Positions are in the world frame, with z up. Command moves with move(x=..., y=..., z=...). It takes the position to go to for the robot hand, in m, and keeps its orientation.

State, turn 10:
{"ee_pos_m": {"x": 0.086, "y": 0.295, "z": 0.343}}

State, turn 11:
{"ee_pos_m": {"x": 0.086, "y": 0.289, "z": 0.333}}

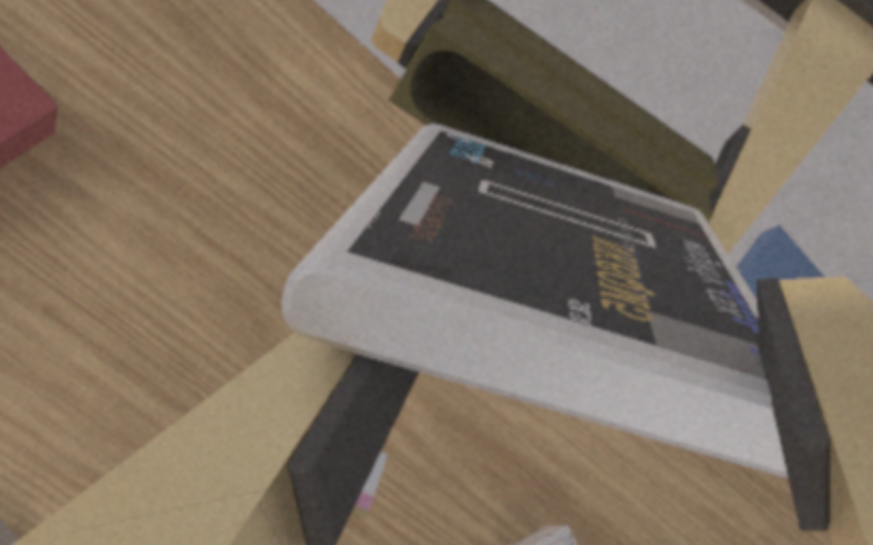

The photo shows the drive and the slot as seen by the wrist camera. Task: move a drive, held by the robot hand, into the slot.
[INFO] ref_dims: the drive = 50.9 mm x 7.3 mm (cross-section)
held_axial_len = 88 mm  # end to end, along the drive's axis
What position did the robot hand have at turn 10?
{"x": 0.086, "y": 0.295, "z": 0.343}
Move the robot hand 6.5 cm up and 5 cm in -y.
move(x=0.086, y=0.239, z=0.398)
